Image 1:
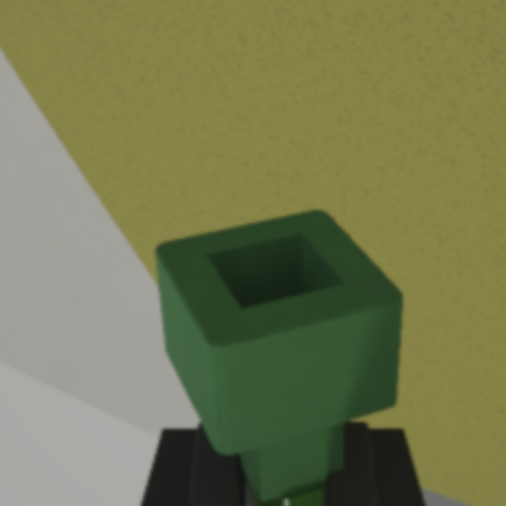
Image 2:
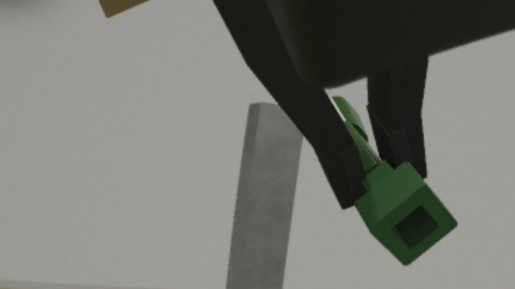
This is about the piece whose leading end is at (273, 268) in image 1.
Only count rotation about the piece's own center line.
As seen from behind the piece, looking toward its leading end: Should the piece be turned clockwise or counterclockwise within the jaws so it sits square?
counterclockwise
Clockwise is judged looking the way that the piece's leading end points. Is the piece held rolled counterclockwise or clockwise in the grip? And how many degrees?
22° clockwise
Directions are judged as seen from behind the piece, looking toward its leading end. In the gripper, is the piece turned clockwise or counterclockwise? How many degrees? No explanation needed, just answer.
22° clockwise
